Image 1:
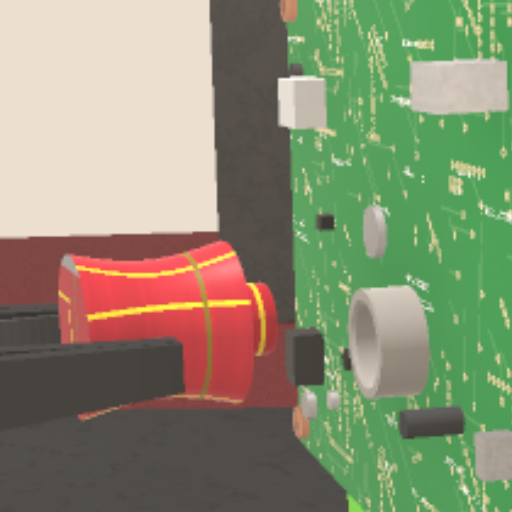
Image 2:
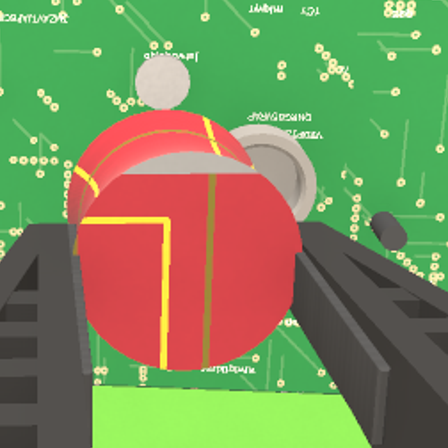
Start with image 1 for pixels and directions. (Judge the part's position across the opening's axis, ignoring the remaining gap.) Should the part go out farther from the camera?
No

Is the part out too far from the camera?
Yes

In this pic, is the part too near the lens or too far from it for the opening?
Too far

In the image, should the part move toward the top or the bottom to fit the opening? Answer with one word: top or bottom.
bottom

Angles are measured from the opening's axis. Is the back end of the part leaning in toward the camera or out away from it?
toward

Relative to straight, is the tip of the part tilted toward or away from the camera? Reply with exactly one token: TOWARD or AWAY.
AWAY

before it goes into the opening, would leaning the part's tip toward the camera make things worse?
no
